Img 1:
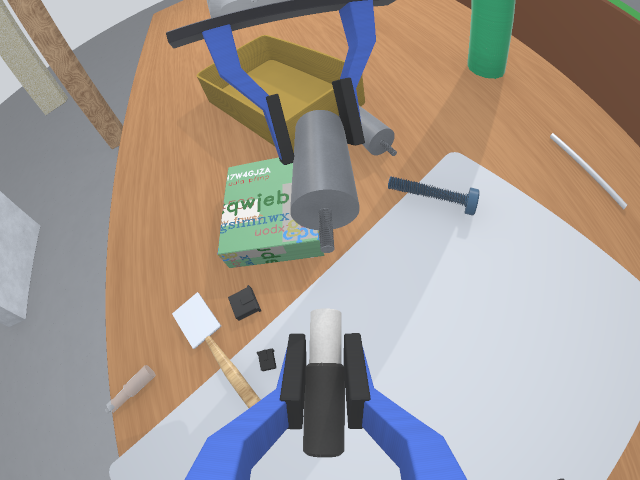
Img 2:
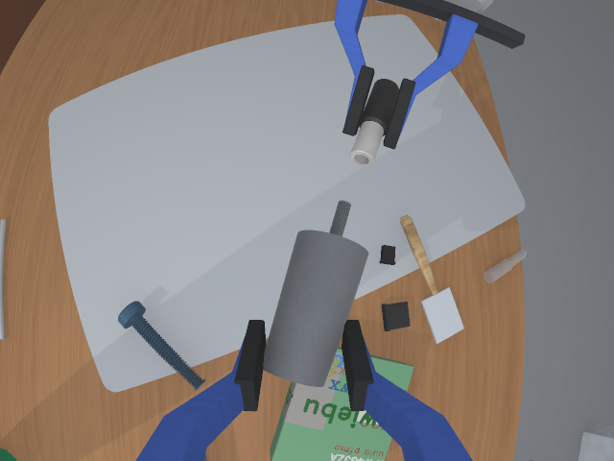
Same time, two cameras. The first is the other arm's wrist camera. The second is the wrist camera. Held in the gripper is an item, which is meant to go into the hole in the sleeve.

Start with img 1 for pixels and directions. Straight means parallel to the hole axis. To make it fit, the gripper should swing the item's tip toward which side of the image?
Left
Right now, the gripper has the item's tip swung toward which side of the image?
Right
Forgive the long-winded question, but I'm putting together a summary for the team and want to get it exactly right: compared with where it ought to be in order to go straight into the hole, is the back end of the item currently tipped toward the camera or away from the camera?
Away
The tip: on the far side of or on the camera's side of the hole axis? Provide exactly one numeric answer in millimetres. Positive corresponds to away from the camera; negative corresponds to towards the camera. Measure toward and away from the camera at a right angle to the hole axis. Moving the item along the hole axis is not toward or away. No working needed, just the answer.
-1.2
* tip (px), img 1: [327, 249]
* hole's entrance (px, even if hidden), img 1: [326, 312]
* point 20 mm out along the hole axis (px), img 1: [326, 264]
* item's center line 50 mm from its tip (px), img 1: [321, 161]
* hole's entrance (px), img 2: [361, 159]
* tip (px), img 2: [344, 203]
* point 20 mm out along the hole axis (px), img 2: [349, 193]
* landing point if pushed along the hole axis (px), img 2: [361, 157]
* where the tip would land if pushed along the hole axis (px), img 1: [326, 311]
